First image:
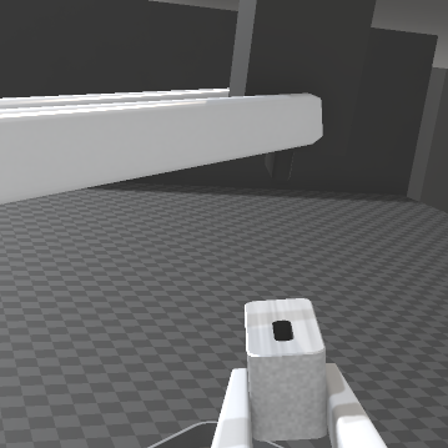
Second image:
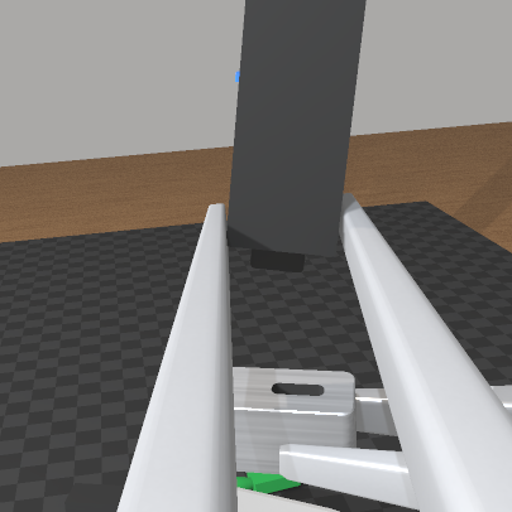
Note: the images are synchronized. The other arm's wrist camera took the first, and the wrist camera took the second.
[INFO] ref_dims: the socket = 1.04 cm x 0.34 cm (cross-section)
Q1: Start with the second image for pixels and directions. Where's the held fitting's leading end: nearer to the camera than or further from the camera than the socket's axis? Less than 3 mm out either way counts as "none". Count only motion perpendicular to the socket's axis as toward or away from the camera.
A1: none
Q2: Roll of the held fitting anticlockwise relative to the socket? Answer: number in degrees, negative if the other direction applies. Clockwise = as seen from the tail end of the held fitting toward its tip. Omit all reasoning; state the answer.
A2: 6
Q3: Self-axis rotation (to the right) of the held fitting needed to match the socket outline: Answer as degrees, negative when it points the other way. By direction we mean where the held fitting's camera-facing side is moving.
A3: -6
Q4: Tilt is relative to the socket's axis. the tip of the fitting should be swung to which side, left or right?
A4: right
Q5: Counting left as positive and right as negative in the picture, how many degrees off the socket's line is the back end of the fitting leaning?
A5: -9°
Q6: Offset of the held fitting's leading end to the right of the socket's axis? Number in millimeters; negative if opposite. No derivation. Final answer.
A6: -3
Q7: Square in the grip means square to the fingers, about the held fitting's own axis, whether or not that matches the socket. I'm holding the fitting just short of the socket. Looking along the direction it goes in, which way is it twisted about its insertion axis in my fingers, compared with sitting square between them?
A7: Clockwise
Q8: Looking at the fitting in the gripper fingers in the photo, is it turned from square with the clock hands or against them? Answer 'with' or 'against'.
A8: with
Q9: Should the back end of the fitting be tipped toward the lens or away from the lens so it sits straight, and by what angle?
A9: Toward the lens, 10°
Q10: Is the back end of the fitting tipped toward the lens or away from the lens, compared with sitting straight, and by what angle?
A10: Away from the lens, 10°
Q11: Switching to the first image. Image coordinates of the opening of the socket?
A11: (282, 330)
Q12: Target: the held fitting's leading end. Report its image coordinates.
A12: (276, 171)
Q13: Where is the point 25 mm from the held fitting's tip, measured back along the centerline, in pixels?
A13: (301, 10)
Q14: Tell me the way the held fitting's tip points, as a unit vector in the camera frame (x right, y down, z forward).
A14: [-0.11, 0.86, 0.49]
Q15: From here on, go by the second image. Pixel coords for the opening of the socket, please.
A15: (297, 389)
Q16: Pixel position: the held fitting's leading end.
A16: (276, 267)
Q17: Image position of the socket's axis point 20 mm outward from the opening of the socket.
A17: (292, 303)
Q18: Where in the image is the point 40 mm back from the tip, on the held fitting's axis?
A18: (298, 49)
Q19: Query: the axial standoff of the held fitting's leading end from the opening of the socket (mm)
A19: 27 mm
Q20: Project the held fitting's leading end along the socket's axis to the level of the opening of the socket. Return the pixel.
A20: (284, 387)
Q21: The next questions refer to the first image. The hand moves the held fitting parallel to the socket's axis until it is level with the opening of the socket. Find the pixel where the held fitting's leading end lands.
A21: (283, 325)
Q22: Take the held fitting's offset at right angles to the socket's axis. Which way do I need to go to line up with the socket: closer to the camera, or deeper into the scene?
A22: Closer to the camera.
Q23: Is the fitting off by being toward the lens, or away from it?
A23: Away from the lens, 3 mm.
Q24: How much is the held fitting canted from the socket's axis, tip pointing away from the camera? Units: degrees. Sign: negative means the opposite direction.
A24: 7
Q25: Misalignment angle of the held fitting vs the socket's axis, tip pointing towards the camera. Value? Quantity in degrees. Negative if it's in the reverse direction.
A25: -7
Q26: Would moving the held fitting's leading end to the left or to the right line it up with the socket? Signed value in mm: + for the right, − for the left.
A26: 0
